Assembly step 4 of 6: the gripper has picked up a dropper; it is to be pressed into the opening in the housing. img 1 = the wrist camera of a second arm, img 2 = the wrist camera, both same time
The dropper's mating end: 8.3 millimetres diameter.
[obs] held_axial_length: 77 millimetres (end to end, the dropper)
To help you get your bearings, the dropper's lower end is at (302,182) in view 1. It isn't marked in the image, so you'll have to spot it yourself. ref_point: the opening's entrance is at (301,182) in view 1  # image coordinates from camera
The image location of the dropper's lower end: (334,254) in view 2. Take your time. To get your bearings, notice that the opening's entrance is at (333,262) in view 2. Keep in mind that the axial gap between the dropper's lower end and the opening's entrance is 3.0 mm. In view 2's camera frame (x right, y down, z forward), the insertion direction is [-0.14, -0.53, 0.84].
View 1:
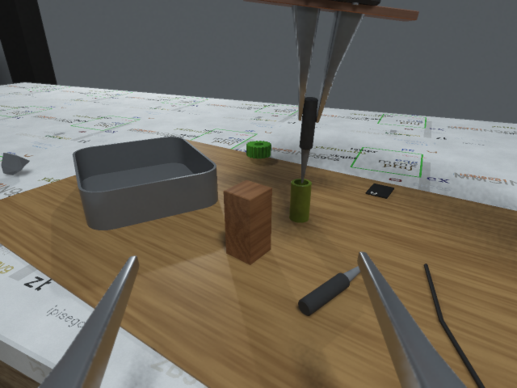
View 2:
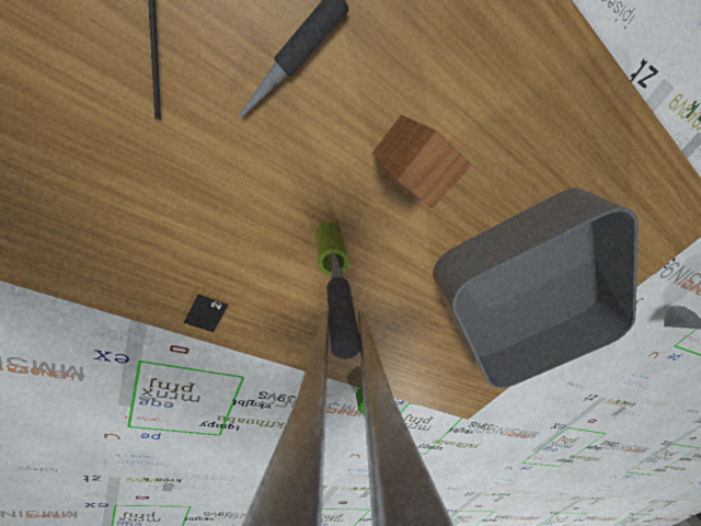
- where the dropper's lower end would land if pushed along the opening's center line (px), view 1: (301,185)
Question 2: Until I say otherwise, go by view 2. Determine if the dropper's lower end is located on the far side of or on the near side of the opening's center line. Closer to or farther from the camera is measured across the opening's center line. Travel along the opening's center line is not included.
near side
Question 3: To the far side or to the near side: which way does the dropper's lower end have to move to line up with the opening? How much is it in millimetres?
far side, 7.7 mm
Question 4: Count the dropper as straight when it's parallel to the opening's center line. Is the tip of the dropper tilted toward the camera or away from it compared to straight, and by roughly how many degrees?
Away from the camera, 3°
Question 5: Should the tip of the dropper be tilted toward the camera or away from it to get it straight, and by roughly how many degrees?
Toward the camera, 3°
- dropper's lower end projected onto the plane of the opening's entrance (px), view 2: (333,251)
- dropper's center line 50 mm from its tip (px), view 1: (307,130)
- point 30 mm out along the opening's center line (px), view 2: (338,292)
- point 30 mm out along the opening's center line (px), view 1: (303,152)
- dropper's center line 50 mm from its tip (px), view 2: (340,305)
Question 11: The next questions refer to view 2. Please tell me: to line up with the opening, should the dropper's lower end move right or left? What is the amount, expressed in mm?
left, 1.2 mm
